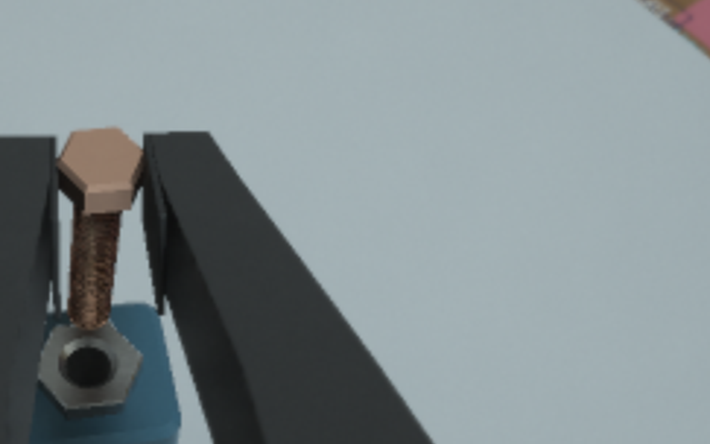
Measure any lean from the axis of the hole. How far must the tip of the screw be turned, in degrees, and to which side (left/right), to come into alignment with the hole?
2.7 degrees, right
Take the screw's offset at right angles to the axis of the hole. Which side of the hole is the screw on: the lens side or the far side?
the far side
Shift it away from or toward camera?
Toward
